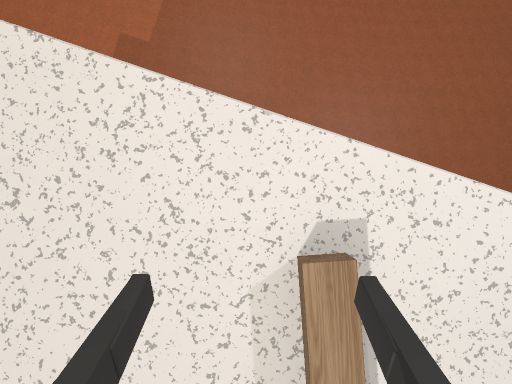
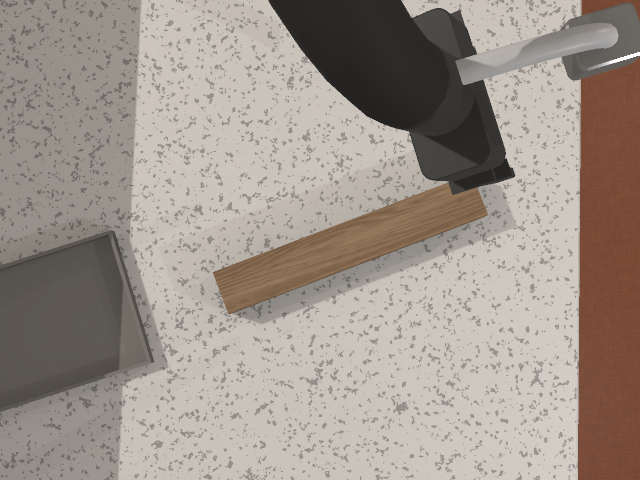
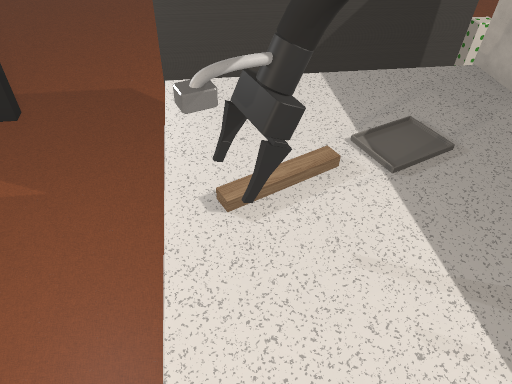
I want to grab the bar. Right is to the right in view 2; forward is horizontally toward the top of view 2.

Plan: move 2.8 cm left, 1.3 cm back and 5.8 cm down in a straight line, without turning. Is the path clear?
Yes
